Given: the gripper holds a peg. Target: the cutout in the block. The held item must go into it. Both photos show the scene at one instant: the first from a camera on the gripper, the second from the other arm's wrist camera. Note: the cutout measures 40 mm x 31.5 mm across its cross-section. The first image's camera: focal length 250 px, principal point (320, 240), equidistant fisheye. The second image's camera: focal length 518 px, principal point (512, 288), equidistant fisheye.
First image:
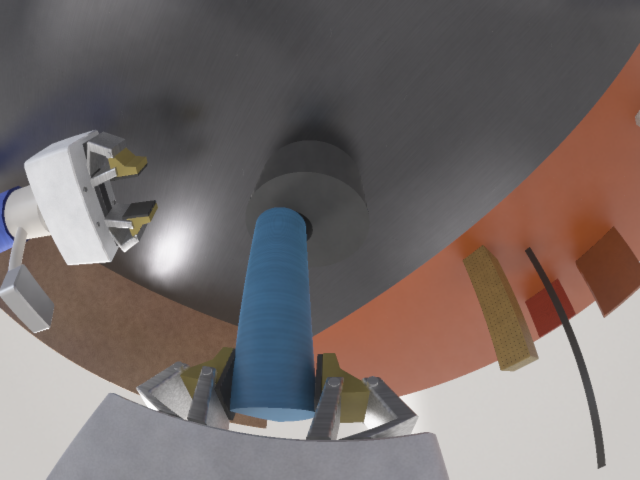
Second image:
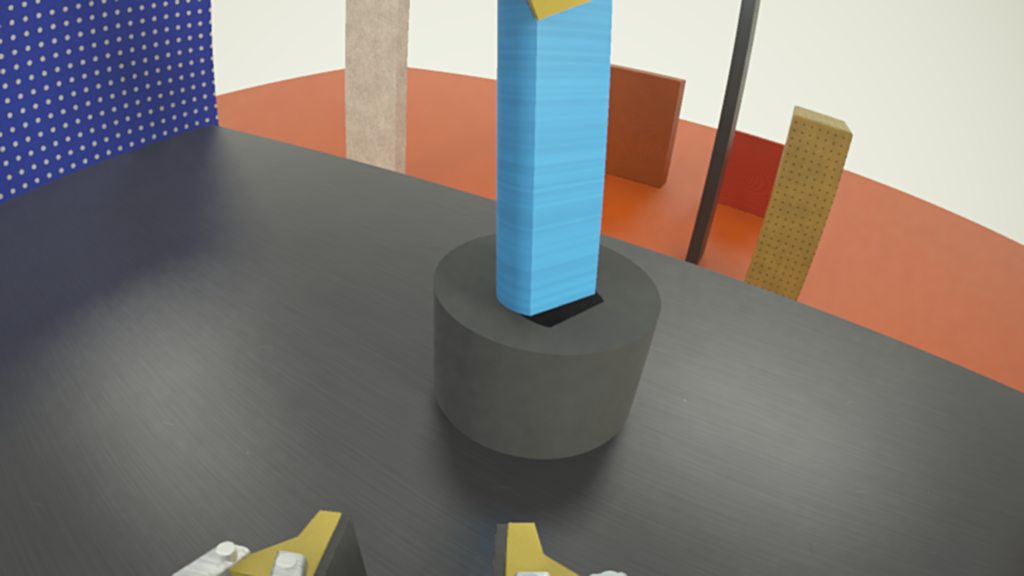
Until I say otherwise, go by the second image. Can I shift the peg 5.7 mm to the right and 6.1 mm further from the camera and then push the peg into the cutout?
Not yet. Tilt the peg's tail end 5 deg to the right and 5 deg nearer to the camera, pivoting on its tip. Turn it 7 deg anticlockwise, as seen from its tail end. Then make that move, and slide it straight in.
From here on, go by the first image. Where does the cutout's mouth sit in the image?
(288, 229)
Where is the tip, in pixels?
(280, 228)
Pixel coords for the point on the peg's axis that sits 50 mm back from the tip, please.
(277, 276)
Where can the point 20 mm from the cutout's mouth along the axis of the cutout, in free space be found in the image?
(285, 246)
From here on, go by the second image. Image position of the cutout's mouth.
(558, 301)
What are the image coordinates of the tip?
(546, 293)
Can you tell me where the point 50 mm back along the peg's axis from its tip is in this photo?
(550, 170)
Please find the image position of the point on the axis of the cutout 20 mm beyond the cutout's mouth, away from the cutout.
(565, 259)
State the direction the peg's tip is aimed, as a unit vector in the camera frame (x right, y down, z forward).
[-0.01, 0.90, 0.44]
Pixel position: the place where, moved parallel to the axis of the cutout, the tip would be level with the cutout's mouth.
(544, 307)
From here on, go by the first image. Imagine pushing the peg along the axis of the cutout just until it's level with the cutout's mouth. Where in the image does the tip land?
(281, 222)
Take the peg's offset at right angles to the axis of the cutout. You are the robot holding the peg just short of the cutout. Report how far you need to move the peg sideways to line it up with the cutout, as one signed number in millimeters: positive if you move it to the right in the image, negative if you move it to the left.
+6.3 mm
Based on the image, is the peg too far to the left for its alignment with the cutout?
Yes
